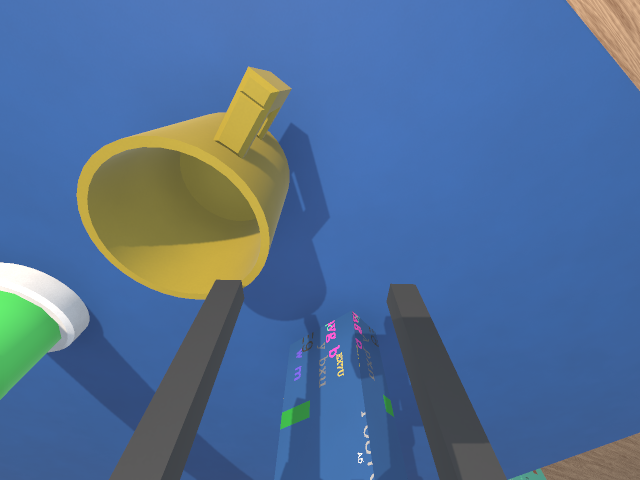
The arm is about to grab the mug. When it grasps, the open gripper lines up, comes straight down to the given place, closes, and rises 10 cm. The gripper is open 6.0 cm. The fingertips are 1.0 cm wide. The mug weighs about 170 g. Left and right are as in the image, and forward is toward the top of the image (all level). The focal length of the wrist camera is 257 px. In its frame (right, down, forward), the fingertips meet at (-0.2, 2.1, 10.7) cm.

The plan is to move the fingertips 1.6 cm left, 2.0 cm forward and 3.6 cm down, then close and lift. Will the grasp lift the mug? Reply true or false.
true

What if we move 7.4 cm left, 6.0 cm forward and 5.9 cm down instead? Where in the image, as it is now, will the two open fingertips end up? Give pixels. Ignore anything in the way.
(104, 113) and (227, 117)

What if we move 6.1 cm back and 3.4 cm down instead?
(271, 323) and (363, 325)
